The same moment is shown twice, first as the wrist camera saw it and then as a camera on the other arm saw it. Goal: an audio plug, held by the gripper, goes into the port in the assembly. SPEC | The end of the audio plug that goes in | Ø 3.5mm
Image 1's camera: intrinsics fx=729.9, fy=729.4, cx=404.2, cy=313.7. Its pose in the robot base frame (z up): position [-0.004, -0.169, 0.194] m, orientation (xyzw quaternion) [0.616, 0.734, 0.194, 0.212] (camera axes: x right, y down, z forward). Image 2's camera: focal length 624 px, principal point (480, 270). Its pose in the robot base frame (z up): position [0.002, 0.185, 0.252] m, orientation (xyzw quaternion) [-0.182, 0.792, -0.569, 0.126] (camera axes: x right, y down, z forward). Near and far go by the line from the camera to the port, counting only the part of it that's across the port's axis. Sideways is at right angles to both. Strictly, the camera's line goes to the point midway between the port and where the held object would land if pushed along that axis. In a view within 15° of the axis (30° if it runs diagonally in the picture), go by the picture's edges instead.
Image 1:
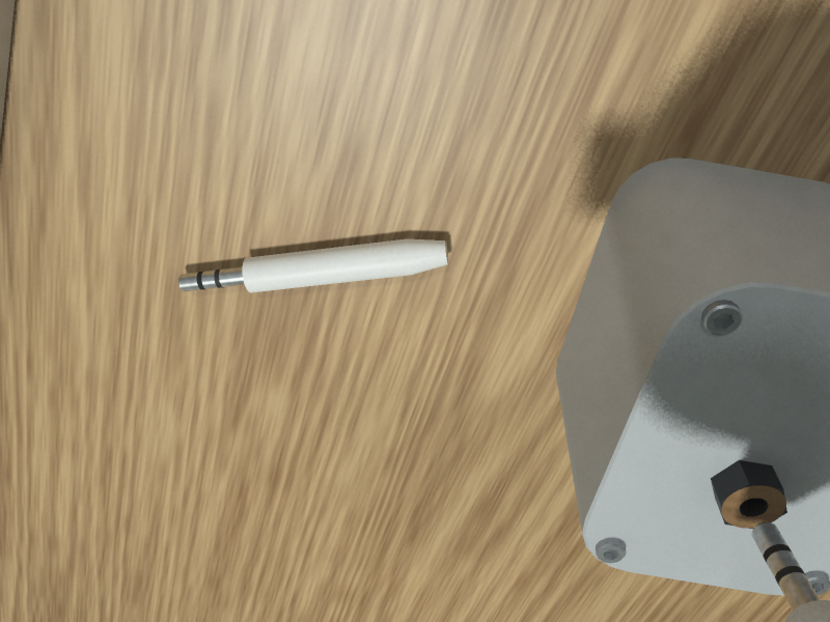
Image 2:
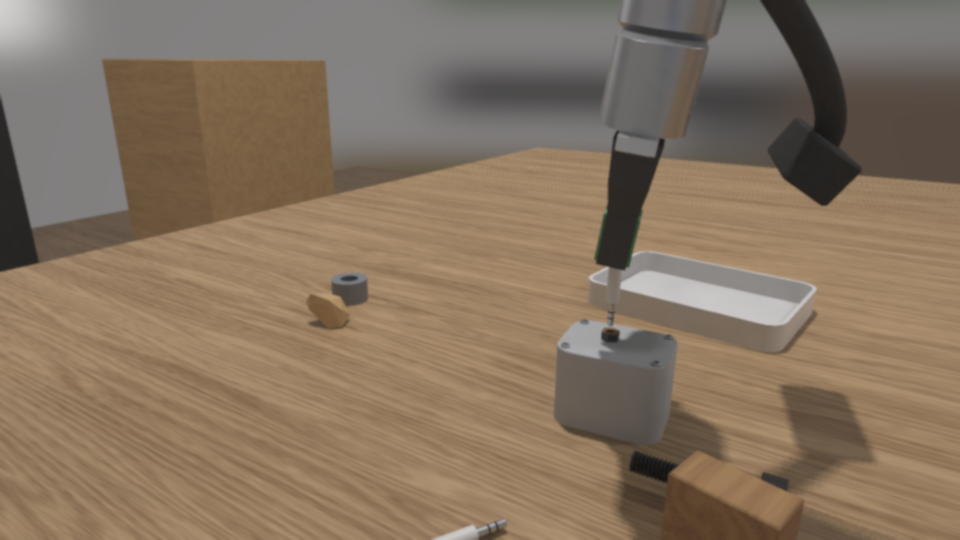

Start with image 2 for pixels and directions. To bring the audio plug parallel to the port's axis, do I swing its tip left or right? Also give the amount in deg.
1° right

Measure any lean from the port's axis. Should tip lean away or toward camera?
toward

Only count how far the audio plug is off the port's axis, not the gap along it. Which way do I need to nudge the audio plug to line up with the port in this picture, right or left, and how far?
Right, 0.6 mm

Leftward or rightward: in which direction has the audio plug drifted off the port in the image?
Leftward
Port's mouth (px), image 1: (753, 507)
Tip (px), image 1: (762, 528)
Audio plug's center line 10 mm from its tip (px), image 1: (797, 589)
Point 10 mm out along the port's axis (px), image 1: (778, 565)
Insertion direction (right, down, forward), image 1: [0.07, -0.55, 0.83]
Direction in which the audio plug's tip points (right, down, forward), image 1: [-0.03, -0.53, 0.85]
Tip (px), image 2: (610, 325)
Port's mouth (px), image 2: (610, 330)
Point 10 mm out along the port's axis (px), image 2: (612, 313)
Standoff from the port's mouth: 3.3 mm
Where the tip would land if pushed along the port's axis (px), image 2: (609, 331)
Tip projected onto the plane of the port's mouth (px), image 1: (754, 510)
